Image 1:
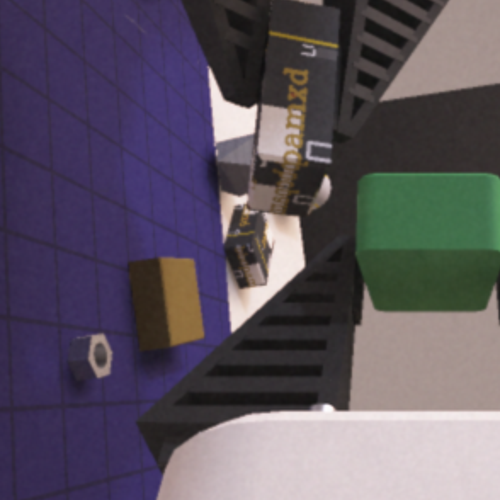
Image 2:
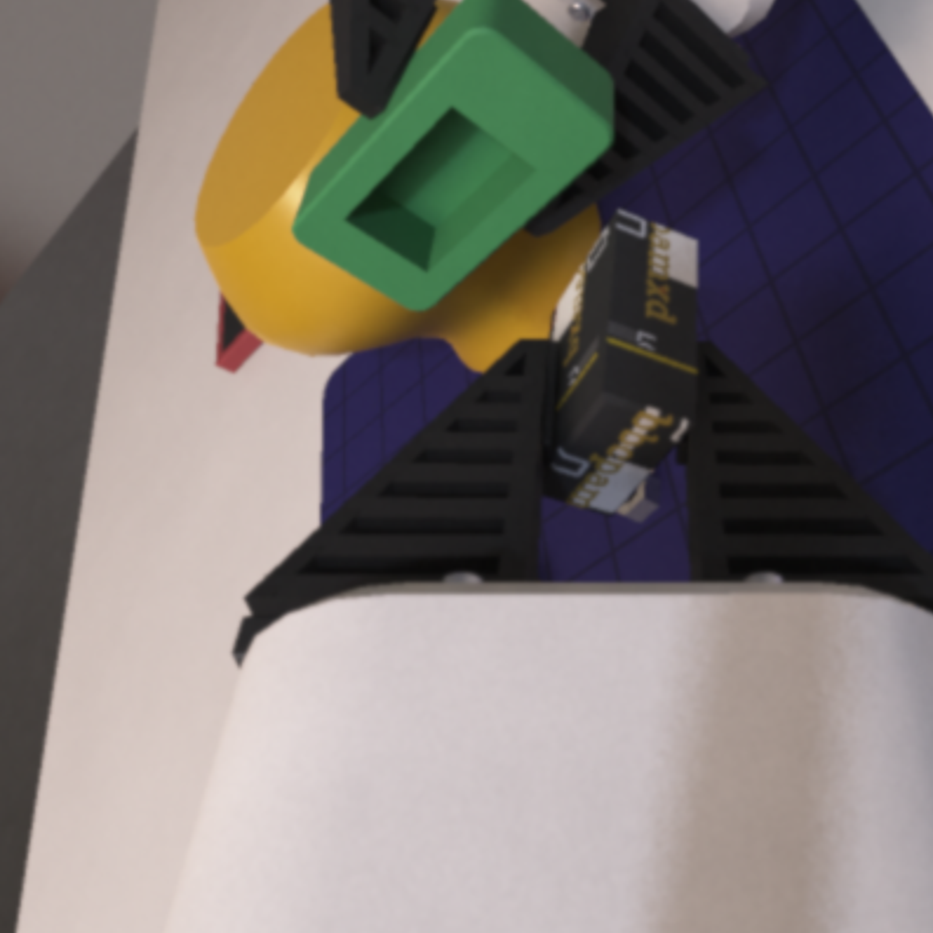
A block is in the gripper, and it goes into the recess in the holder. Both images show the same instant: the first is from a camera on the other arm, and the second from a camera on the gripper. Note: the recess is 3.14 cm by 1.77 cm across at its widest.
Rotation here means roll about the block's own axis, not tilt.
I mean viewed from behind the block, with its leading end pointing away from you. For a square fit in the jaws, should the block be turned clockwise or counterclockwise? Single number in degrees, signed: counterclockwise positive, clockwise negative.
25

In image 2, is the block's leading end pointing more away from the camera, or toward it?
Away

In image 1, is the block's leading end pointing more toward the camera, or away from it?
Toward

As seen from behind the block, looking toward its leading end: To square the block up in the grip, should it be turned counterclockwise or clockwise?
Counterclockwise

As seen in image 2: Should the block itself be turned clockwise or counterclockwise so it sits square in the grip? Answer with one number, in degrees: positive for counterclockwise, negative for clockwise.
25
